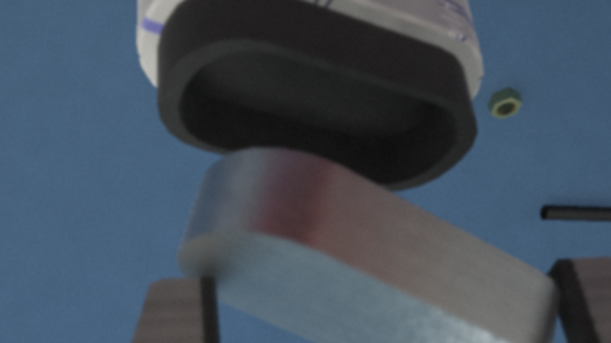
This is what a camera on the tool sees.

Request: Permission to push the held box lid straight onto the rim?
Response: No. Swing the held box lid's tail end 19° right and 2° towards the camera, pivoting on its leading end. Shift the held box lid 6 mm left and 3 mm towards the camera. Then push it straight on.
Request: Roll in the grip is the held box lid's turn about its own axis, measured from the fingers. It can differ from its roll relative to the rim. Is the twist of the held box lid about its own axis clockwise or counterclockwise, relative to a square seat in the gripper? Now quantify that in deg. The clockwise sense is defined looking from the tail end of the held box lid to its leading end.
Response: 23° clockwise
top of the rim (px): (322, 126)
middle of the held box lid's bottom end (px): (381, 248)
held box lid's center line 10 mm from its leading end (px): (366, 310)
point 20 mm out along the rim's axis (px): (336, 233)
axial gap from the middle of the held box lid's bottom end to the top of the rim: 22 mm
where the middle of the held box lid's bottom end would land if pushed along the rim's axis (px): (362, 130)
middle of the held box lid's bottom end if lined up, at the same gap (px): (337, 245)
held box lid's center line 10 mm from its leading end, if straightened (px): (390, 309)
